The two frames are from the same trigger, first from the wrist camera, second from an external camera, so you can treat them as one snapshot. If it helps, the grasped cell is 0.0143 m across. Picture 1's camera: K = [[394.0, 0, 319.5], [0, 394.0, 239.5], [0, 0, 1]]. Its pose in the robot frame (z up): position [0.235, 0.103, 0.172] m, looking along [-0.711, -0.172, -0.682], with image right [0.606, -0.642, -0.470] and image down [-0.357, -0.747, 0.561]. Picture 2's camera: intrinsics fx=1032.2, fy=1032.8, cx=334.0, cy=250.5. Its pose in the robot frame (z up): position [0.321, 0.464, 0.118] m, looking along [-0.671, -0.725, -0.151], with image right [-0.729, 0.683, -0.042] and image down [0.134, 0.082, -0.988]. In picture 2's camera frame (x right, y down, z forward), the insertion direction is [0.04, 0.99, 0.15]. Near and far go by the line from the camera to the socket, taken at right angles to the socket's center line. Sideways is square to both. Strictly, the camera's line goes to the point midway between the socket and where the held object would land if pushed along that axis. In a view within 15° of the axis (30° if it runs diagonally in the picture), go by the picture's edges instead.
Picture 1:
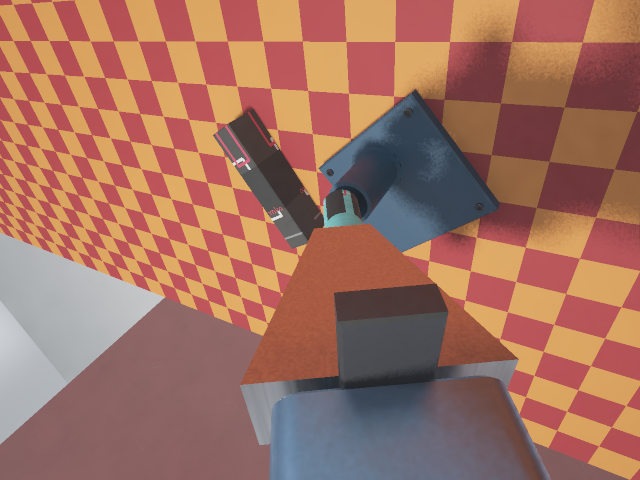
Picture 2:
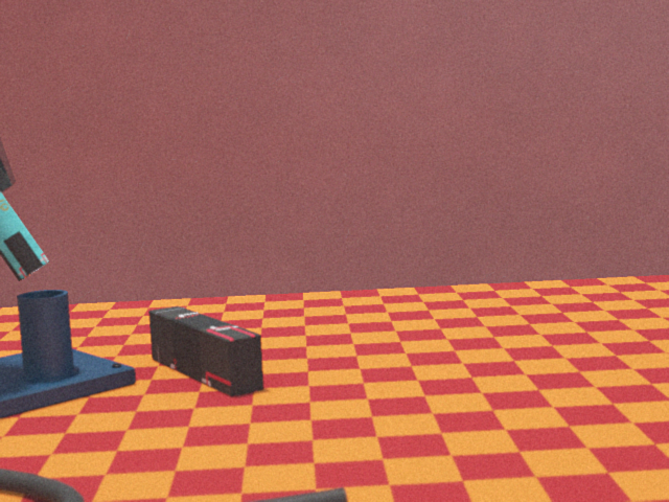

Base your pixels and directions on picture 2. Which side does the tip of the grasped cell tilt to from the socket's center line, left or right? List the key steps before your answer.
Tip at [34, 271]
20 mm back along its center line: [5, 230]
If it were straight, that would be at [30, 222]
The difference has a component of 25.5 px left
At about 2.62 px/mm, that's 25.5 / 2.62 = 9.7 mm
Its tail end leans asin(9.7 / 20) = 29° that way, so its tip points right
Answer: Right
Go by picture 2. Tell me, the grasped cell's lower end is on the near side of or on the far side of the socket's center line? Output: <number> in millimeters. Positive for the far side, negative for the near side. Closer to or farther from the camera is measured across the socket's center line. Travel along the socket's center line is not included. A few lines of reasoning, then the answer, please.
Picture 2: tip at [34, 271], socket at [42, 294]
Picture 1: tip at [340, 204], socket at [349, 203]
Let g be the gap along the axis, d the offset away from picture 2's camera, and s the offset to the right in picture 2
s ≈ -2.3 mm
In picture 2 it looks 9.3 mm out along the axis: 0.98 g + 0.17 d = 9.3
In picture 1 it looks -2.5 mm across the axis (right is positive): 0.77 d - 0.64 s = -2.5
Solving: g = 10.4 mm, d = -5.2 mm
Answer: -5.2
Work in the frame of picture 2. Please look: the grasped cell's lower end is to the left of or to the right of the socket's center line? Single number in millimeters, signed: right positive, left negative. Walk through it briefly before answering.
Tip at [34, 271], socket at [42, 294]
Gap along the axis ≈ 10.3 mm
Pushed straight in, it lands at [36, 297]
Its miss has a component of 5.9 px left
Scale that way ≈ 2.56 px/mm
Offset = 5.9 / 2.56 = 2.3 mm
Answer: -2.3
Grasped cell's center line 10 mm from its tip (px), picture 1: [342, 218]
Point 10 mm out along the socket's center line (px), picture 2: [40, 270]
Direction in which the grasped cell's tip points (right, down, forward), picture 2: [0.54, 0.83, 0.13]
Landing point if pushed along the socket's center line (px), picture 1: [350, 192]
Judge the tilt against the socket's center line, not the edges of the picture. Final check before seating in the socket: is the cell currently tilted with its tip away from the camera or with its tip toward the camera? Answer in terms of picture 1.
It is tilted with its tip 18° away from the camera.
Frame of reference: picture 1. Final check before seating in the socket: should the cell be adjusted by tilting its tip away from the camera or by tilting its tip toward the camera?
It should be adjusted by tilting its tip 18° toward the camera.
